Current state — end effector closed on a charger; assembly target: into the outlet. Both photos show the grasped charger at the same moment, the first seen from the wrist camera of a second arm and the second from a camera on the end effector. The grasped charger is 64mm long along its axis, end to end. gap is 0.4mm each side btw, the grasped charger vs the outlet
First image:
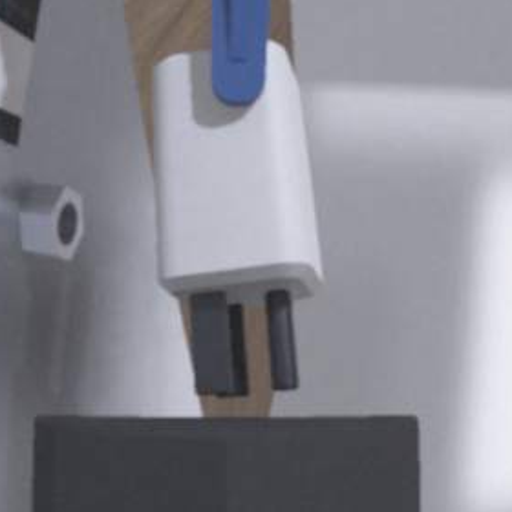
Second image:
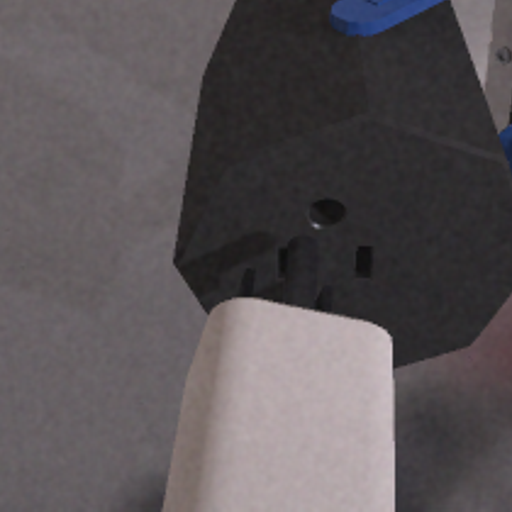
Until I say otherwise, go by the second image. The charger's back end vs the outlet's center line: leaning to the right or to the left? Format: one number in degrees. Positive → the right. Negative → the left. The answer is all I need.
-3
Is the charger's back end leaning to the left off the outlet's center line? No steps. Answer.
yes
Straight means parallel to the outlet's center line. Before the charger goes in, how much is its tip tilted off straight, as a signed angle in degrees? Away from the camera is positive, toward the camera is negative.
-4°
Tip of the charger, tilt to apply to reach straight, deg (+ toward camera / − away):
-4°
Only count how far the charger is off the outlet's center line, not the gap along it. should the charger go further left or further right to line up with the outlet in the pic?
further right
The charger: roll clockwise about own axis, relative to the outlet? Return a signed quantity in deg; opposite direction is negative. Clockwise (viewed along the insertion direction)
15
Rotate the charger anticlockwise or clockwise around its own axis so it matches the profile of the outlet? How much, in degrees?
anticlockwise, 15°
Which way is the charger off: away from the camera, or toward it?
away
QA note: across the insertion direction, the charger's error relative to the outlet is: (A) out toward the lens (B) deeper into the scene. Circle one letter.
B
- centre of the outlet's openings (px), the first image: (262, 420)
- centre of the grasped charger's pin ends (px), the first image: (252, 393)
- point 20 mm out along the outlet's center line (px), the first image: (261, 304)
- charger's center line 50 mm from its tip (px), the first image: (232, 135)
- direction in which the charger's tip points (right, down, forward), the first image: [0.07, 0.88, -0.47]
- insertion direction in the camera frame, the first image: [0.00, 0.91, -0.42]
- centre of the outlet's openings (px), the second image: (325, 241)
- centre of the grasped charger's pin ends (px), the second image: (293, 267)
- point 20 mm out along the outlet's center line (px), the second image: (329, 331)
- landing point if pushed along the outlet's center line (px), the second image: (293, 248)
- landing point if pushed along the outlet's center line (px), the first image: (252, 420)
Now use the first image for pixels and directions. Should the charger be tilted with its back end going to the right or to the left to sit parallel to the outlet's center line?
right
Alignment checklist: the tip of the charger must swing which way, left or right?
left
